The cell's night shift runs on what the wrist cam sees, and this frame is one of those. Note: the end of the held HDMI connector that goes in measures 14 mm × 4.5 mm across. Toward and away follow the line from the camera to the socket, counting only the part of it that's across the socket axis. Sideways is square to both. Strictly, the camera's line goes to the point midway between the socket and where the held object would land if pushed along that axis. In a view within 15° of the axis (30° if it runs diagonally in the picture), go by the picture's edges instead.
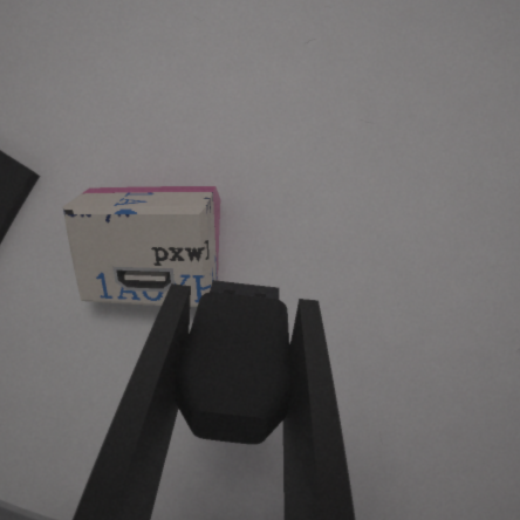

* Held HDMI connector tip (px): (244, 292)
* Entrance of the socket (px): (143, 279)
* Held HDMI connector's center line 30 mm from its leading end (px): (233, 391)
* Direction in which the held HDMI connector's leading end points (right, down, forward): [0.05, -0.35, 0.93]
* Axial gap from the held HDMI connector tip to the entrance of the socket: 15 mm
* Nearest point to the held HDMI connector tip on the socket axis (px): (126, 309)
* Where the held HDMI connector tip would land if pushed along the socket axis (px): (248, 261)

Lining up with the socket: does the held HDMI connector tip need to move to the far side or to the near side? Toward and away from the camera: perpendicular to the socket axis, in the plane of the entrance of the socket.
Far side

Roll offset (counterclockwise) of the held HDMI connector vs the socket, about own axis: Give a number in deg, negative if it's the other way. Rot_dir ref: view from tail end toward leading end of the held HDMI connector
-7

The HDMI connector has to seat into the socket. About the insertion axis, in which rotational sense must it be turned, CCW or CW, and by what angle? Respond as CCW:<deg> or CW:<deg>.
CCW:7

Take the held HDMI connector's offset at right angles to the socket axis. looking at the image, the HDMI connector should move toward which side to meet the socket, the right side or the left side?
the left side
